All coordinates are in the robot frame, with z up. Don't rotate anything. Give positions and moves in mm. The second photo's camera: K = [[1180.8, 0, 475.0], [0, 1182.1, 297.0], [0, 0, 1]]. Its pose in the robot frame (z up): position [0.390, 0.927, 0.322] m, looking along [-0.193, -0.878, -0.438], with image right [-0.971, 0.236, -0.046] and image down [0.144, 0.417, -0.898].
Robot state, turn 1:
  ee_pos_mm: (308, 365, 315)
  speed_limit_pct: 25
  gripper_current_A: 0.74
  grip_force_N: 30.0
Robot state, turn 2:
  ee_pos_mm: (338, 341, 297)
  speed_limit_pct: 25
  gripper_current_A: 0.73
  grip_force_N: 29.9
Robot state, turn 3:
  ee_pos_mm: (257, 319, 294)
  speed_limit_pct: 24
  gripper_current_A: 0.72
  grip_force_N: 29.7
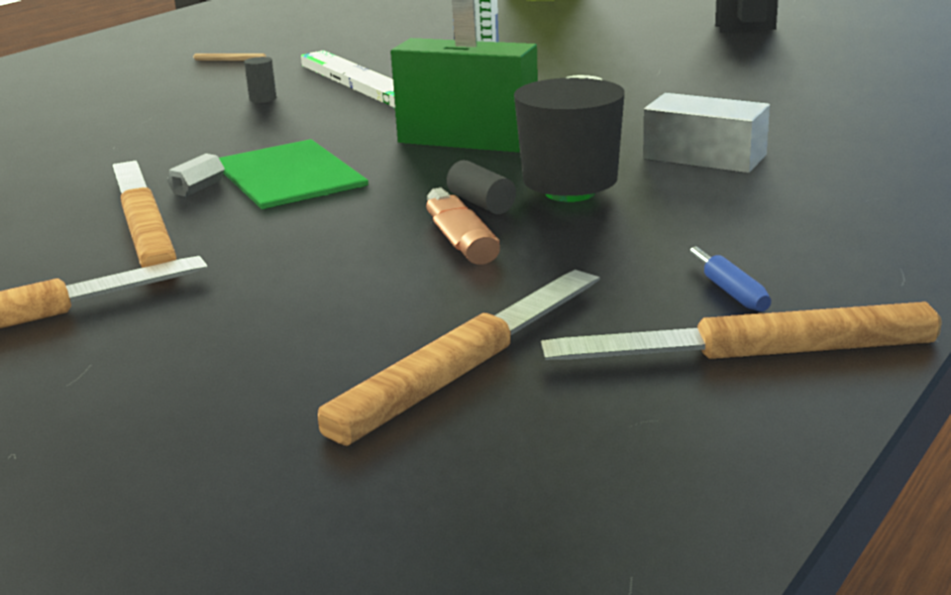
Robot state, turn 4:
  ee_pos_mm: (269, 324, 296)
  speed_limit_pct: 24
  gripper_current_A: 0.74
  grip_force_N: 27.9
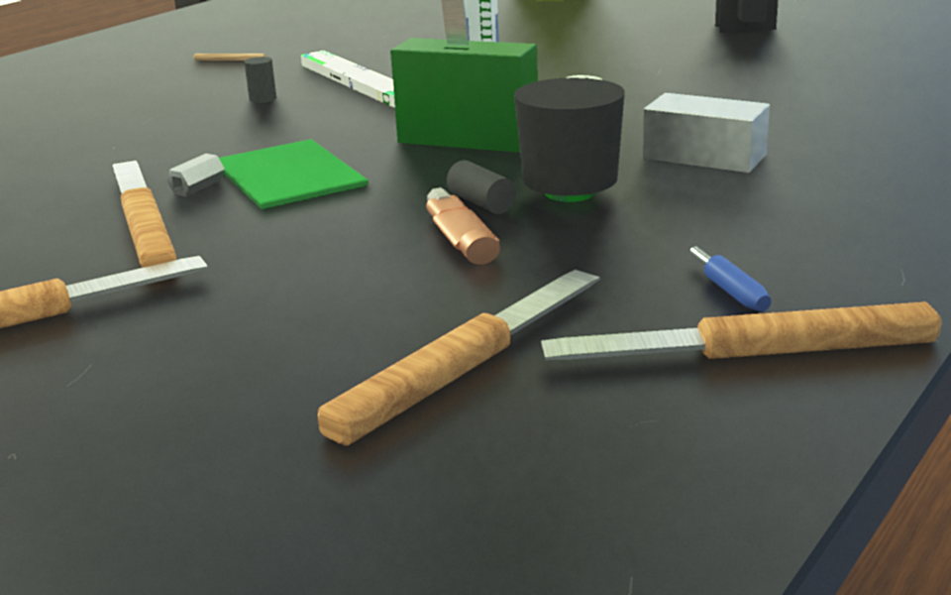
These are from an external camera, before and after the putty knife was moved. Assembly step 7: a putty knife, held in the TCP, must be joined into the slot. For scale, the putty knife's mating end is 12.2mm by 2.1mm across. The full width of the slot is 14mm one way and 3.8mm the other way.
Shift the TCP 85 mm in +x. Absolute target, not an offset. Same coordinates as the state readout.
(354, 324, 296)
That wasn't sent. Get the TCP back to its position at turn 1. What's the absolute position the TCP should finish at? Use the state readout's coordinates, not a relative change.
(308, 365, 315)
